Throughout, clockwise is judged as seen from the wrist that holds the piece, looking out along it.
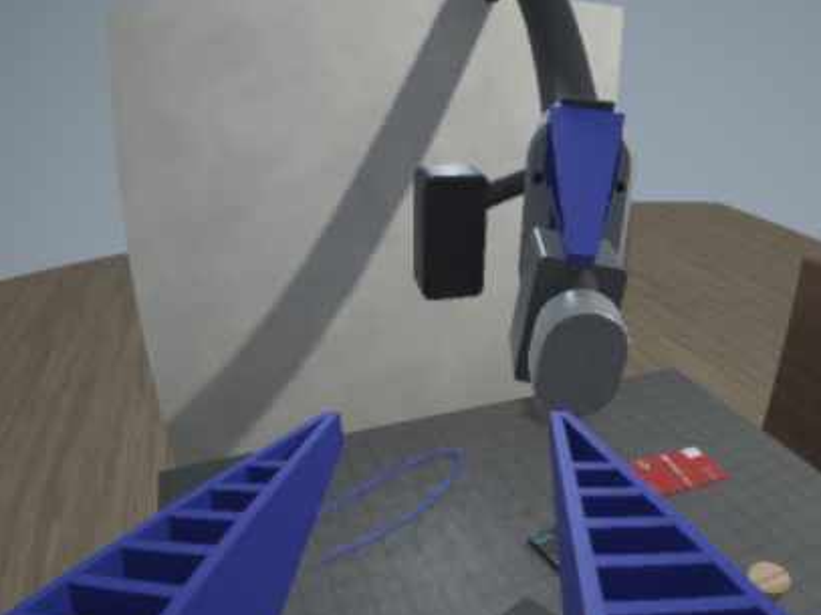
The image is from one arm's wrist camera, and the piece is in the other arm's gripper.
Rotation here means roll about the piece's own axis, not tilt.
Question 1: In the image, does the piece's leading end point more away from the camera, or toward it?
toward
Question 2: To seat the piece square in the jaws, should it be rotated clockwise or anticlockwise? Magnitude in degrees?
6.6 degrees clockwise
